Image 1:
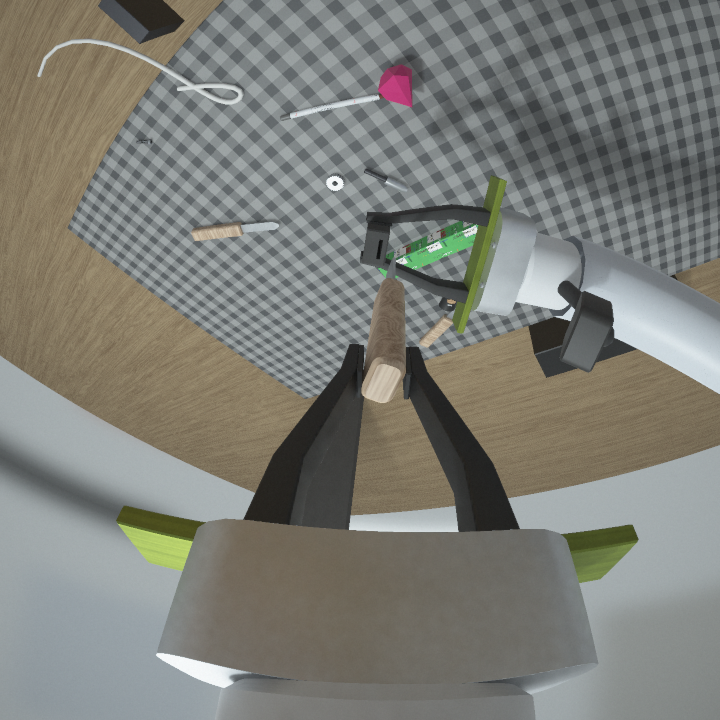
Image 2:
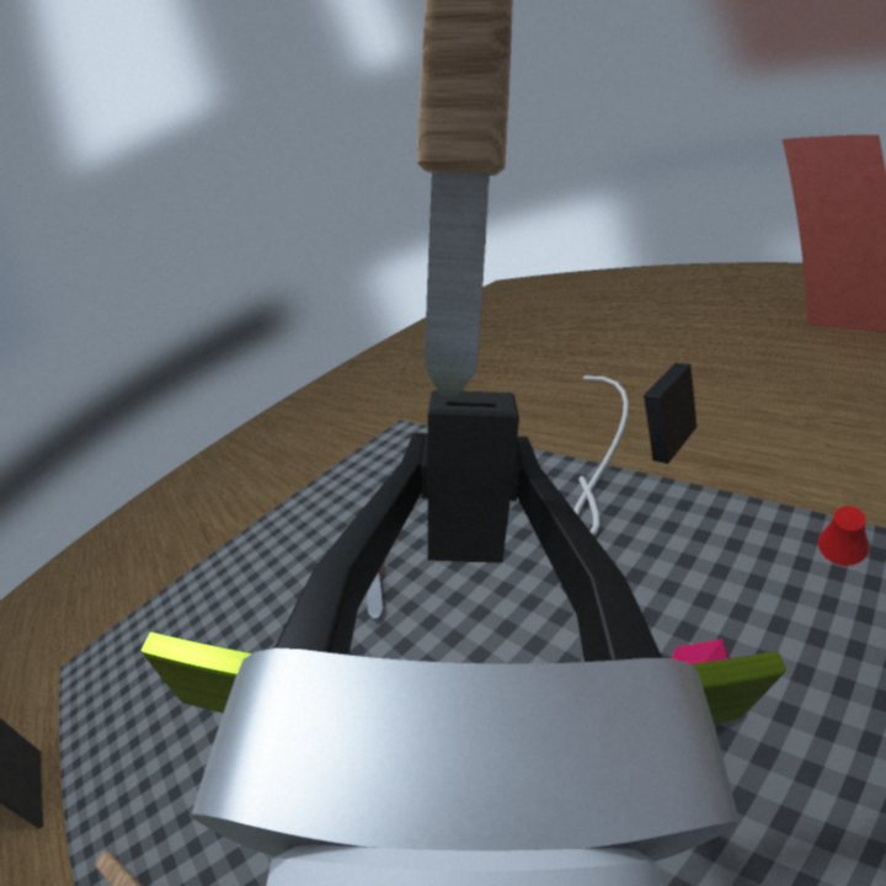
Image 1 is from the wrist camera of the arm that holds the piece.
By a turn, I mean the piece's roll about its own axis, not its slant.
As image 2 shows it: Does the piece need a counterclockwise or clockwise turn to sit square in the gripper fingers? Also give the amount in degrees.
counterclockwise, 18°
